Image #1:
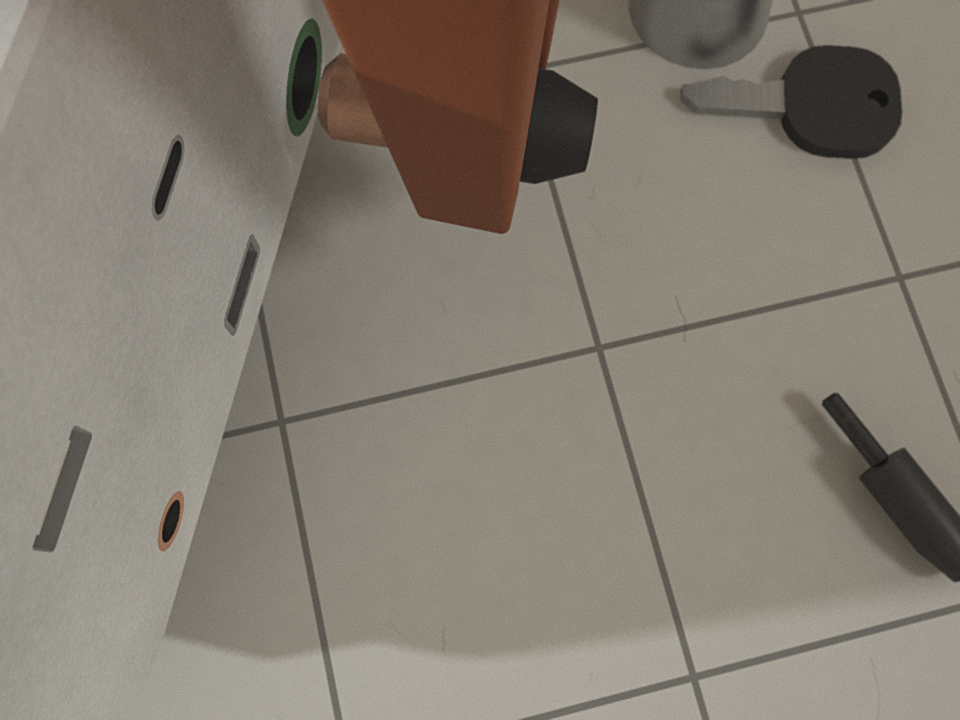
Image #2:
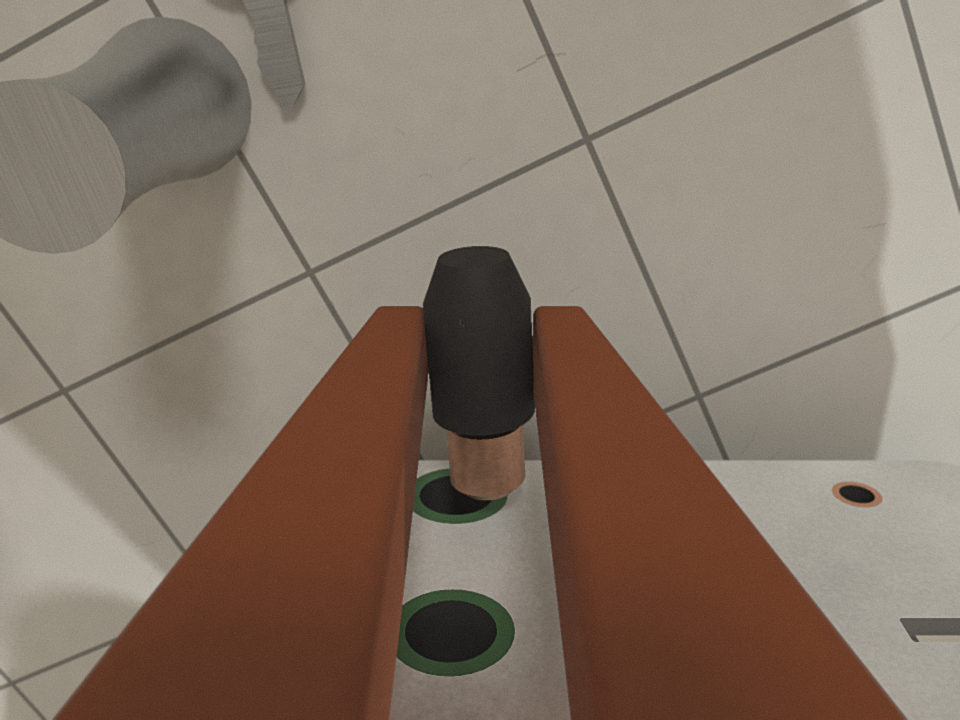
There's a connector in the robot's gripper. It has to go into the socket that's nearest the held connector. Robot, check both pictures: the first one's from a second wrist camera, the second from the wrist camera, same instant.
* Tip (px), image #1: (324, 94)
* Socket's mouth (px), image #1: (304, 78)
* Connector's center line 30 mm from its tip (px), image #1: (525, 125)
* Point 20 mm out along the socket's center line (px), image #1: (429, 103)
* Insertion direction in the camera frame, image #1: [-0.98, -0.21, 0.04]
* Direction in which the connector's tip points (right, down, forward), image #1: [-0.99, -0.15, 0.02]
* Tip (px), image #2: (488, 486)
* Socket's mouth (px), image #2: (456, 494)
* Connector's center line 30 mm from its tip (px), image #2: (477, 317)
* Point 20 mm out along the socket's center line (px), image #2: (455, 391)
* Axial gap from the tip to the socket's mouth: 5.6 mm
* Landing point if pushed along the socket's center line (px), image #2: (488, 514)
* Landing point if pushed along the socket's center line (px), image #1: (287, 87)

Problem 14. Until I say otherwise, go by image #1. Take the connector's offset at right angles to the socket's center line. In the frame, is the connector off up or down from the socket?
down

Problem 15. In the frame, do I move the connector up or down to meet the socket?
up

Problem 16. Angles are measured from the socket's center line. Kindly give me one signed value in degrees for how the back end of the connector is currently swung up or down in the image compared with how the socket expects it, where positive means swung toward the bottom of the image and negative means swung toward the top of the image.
-2.8°

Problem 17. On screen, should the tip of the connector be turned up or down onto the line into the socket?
up

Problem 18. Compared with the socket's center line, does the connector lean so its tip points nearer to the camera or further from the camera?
Nearer

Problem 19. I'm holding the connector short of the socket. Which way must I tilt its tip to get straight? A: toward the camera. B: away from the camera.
B

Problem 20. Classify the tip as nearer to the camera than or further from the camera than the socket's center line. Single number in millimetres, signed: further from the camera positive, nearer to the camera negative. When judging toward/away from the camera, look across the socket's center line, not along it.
-8.1

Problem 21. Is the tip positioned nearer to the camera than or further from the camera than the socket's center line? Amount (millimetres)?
Nearer, 8.1 mm

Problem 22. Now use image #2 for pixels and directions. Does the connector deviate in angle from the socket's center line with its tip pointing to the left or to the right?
Right

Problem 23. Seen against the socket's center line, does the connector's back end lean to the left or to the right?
Left

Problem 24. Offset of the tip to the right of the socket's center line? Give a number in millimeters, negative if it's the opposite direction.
5.4
